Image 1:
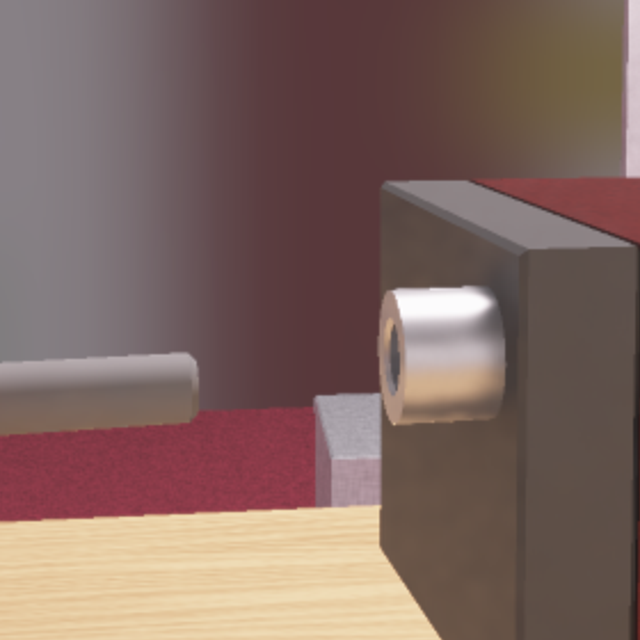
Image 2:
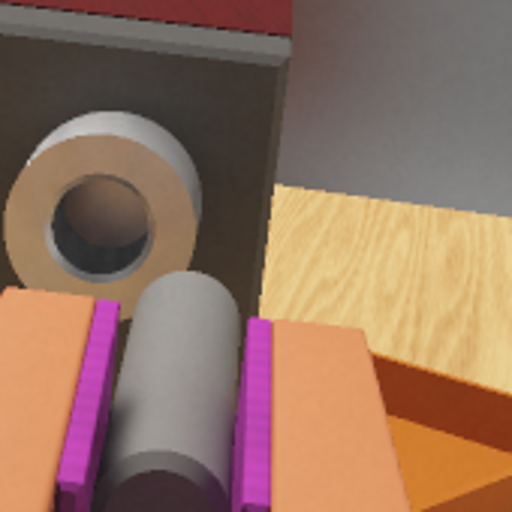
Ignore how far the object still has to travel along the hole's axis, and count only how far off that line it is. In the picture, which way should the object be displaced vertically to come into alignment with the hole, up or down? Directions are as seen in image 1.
Up

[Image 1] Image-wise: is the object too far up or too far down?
Too far down

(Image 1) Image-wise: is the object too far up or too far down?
Too far down

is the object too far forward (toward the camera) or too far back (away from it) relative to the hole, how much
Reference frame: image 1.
too far forward, 8.1 mm

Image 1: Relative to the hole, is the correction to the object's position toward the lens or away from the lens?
Away from the lens
